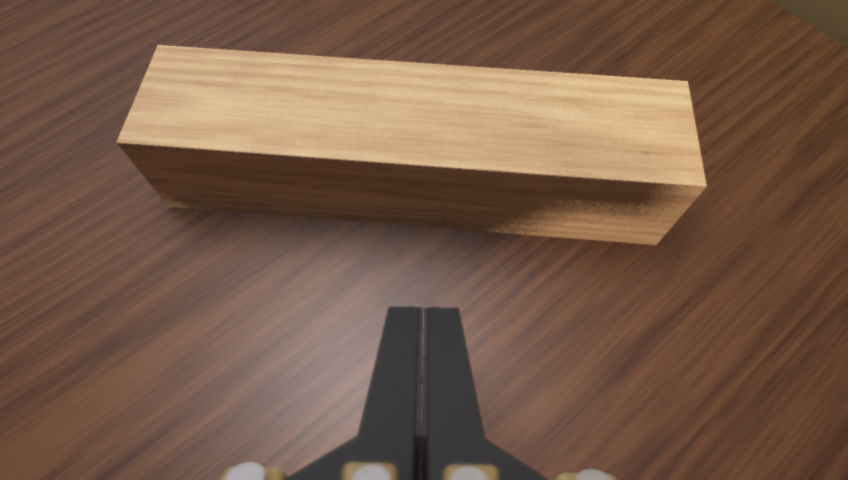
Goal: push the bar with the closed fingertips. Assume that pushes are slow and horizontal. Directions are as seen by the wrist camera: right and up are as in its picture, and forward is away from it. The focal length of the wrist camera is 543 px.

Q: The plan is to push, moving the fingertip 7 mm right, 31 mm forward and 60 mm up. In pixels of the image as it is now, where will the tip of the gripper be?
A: (448, 101)

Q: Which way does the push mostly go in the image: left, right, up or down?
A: up

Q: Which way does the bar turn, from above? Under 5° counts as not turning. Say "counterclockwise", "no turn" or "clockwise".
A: counterclockwise
